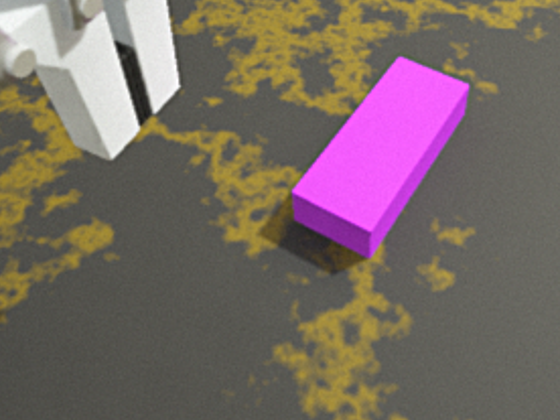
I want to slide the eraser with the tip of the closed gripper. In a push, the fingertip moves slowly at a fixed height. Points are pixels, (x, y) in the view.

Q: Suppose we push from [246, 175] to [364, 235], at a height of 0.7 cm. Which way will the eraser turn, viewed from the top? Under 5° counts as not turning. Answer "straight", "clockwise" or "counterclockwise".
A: counterclockwise
